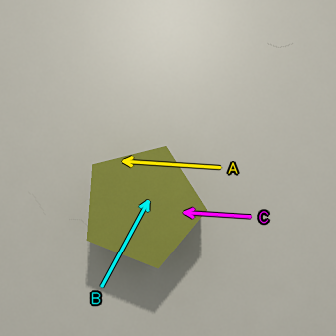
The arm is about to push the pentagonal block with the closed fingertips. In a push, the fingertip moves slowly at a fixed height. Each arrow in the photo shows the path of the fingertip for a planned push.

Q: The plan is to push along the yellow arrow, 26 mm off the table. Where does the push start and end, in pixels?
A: From (219, 167) to (124, 161)

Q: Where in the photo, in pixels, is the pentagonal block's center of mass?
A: (142, 208)

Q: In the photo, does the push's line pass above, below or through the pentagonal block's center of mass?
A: Above it

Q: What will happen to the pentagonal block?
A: It slides, and turns counterclockwise by about 35° (seen from above).
